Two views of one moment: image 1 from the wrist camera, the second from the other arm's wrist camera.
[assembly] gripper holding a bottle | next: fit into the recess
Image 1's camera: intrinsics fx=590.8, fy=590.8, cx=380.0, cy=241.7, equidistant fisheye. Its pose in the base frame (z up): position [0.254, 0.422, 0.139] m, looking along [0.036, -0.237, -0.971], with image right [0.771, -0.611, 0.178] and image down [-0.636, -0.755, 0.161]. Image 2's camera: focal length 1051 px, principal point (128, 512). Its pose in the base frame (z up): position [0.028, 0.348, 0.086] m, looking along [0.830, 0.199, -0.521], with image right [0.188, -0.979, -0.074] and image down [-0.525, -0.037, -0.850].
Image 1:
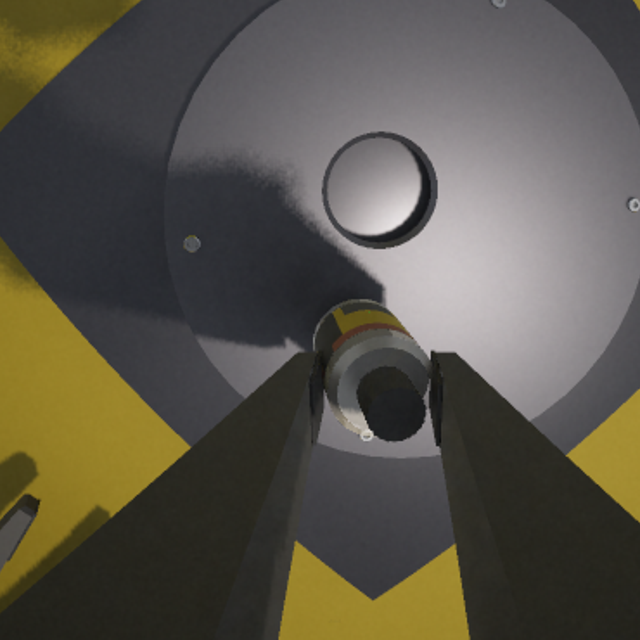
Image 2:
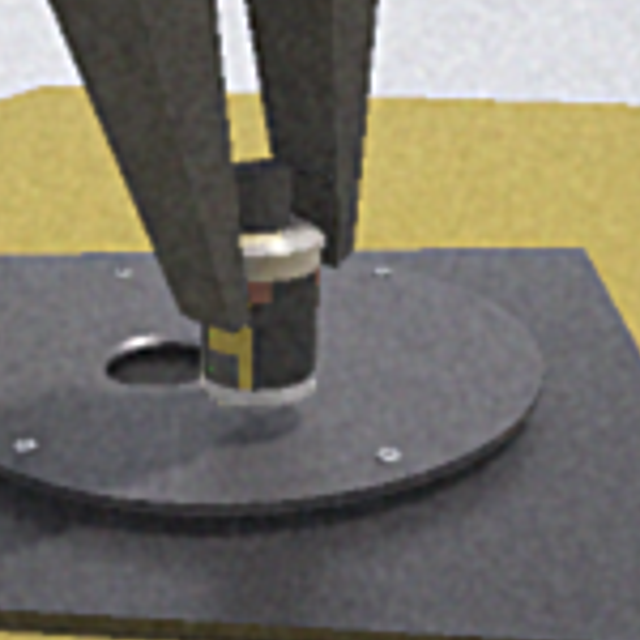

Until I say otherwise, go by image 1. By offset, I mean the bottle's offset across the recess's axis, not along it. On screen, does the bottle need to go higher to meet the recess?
Yes

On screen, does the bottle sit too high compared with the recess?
No
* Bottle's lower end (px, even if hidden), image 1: (356, 340)
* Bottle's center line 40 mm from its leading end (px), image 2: (259, 206)
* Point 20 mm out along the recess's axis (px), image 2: (157, 282)
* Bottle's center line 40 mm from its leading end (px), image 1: (388, 399)
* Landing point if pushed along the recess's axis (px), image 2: (258, 417)
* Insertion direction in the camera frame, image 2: [0.07, 0.85, 0.52]
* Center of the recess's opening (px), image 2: (162, 359)
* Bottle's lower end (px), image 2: (257, 390)
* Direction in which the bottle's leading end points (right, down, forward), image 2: [0.05, 0.86, 0.51]
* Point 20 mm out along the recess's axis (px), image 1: (395, 197)
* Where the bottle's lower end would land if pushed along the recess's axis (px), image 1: (353, 333)
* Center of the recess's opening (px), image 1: (380, 190)

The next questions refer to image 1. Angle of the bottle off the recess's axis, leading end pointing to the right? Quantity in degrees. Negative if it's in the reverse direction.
-2

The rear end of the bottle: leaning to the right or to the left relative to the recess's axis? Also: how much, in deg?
Right, 2°
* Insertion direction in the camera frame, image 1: [-0.18, -0.16, 0.97]
